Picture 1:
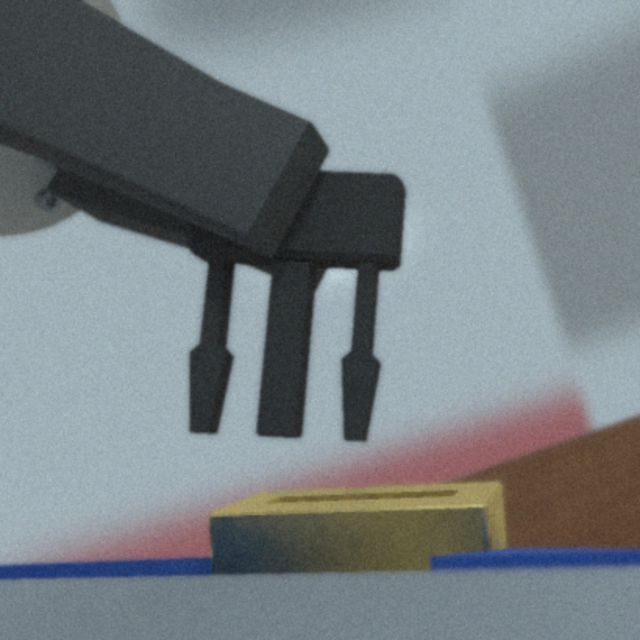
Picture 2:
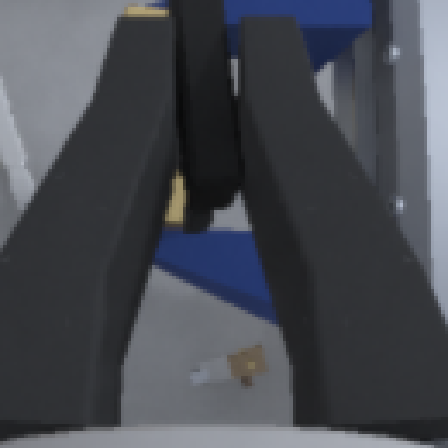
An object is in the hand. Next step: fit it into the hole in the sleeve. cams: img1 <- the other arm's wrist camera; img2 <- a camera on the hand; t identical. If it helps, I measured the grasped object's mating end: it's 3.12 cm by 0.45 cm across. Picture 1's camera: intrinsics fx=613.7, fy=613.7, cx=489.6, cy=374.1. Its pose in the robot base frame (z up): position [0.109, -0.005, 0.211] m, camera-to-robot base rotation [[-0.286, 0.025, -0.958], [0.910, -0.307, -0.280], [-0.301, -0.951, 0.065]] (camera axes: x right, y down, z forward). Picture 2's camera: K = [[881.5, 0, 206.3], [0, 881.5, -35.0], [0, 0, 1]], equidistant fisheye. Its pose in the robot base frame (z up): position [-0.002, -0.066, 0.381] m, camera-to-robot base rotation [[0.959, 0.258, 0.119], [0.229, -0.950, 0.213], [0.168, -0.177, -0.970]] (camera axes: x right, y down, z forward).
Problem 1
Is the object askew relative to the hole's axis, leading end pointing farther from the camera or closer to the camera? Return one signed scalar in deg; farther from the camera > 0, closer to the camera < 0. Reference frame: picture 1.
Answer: -5.5

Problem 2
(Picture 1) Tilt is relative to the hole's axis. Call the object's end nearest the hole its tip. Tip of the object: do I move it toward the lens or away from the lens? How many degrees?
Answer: Away from the lens, 5.5°

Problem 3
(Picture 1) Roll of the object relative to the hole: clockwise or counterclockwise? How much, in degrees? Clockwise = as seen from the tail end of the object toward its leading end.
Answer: counterclockwise, 6.9 degrees

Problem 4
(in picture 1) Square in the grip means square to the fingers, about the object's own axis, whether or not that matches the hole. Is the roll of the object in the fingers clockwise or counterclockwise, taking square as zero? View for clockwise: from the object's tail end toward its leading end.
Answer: counterclockwise

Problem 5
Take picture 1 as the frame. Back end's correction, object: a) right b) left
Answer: b
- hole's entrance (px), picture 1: (362,496)
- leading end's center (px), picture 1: (279,437)
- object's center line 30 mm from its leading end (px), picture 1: (295,259)
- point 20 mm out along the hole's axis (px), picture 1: (354,376)
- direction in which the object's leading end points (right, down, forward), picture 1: [-0.05, 0.99, -0.12]
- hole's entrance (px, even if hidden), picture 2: (162,111)
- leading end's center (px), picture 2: (187,161)
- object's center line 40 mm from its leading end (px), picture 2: (203,77)
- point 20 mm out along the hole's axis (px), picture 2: (182,83)
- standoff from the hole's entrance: 11 mm
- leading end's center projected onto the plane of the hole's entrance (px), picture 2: (176,172)
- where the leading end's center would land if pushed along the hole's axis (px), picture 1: (283,503)

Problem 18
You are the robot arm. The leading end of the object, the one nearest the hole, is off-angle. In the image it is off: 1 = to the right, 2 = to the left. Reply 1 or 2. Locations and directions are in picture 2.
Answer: 1

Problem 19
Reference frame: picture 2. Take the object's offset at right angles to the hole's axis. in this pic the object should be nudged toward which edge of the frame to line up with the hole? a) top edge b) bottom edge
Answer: a

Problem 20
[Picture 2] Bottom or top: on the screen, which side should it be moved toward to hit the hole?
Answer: top
